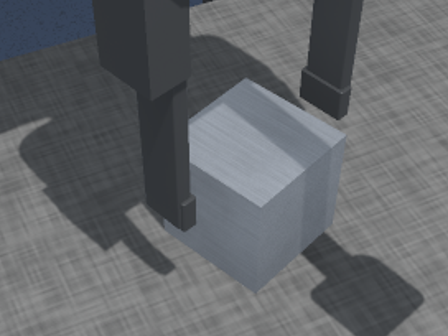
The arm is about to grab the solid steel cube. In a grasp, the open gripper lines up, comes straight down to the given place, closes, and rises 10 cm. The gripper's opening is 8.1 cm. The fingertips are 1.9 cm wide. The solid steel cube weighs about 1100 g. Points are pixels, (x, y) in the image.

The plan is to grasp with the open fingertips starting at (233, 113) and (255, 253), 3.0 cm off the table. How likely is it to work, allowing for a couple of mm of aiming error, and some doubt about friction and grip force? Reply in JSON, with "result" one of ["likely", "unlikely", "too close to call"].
{"result": "likely"}
